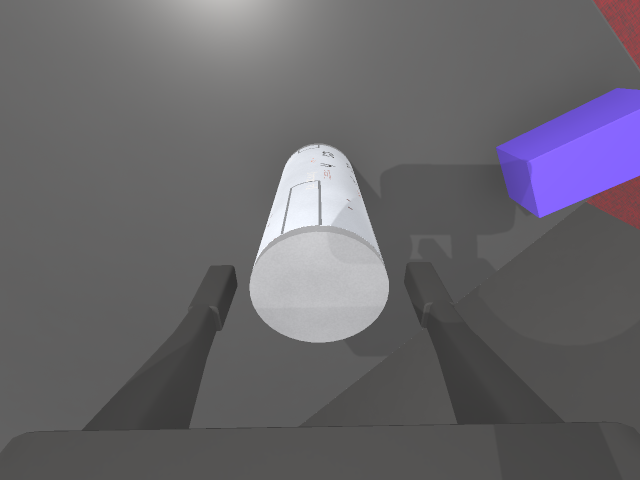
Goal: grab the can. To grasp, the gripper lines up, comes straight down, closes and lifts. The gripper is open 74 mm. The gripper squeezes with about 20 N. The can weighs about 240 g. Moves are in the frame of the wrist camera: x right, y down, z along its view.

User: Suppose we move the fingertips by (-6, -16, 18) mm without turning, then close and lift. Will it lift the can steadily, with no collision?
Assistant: Yes
